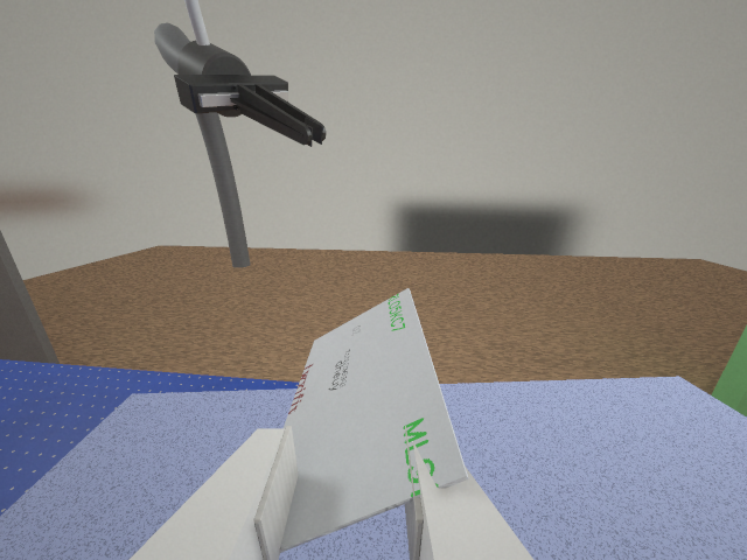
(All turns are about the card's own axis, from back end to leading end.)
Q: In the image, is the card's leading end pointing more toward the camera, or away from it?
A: away

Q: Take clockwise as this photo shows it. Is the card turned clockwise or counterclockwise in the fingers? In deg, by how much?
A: 31.9° counterclockwise

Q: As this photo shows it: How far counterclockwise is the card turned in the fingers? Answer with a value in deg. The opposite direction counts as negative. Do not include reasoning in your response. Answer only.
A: 31.9
